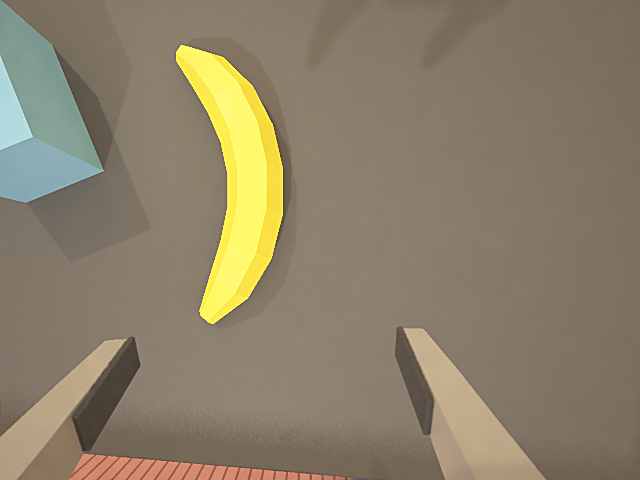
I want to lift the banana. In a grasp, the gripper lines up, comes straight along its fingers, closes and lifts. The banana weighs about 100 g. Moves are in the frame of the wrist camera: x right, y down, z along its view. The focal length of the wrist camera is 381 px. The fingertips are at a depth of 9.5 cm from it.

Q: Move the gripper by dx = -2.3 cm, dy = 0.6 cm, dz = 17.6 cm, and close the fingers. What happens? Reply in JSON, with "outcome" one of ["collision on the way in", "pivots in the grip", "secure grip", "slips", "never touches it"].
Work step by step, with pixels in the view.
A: Open fingertips: [223, 287] and [314, 284]
Their height above the table: -2.8 cm
Way in: a finger hits the banana at [209, 319].
Answer: {"outcome": "collision on the way in"}
